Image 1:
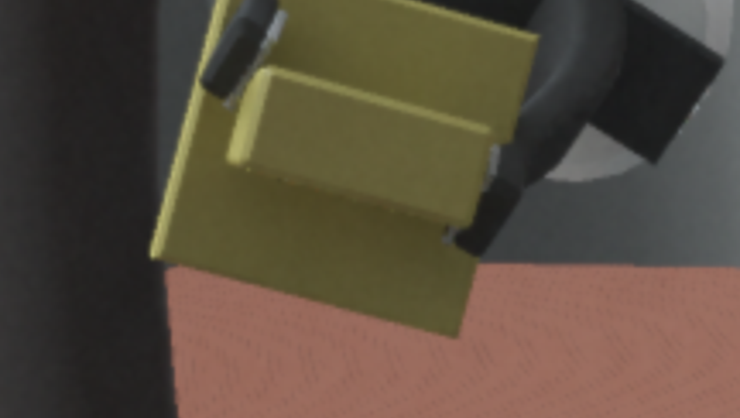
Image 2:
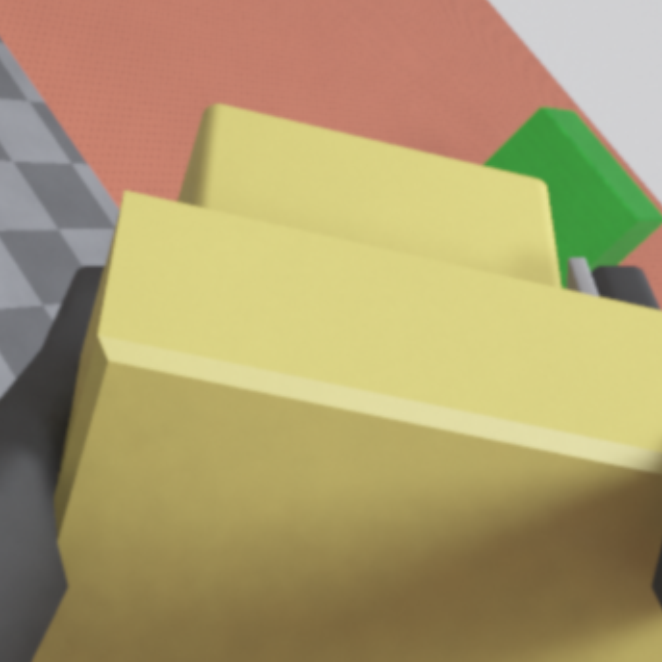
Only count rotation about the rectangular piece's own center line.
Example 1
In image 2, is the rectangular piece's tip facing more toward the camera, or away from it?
Away

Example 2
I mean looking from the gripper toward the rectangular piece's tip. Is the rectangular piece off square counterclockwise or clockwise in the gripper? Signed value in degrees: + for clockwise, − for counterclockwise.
17
